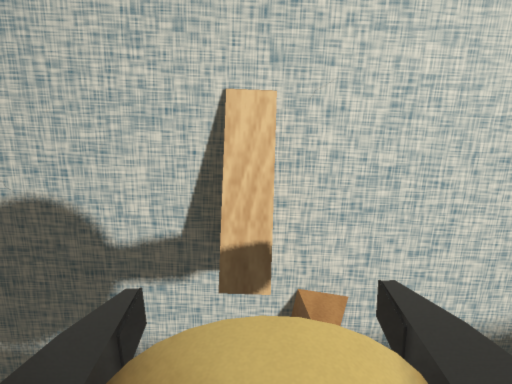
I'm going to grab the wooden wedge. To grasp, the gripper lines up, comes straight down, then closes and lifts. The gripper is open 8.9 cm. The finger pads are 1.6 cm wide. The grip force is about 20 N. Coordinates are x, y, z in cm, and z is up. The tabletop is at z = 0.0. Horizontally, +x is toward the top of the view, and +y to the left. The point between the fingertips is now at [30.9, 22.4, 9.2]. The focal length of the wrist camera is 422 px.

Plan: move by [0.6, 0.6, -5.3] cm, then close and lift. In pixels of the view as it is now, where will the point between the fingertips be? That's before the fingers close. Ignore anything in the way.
[247, 232]

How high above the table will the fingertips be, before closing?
3.9 cm

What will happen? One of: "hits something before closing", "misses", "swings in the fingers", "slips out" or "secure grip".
misses

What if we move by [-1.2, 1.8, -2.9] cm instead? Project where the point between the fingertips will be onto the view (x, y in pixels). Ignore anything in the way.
[218, 290]

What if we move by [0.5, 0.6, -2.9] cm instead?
[246, 256]
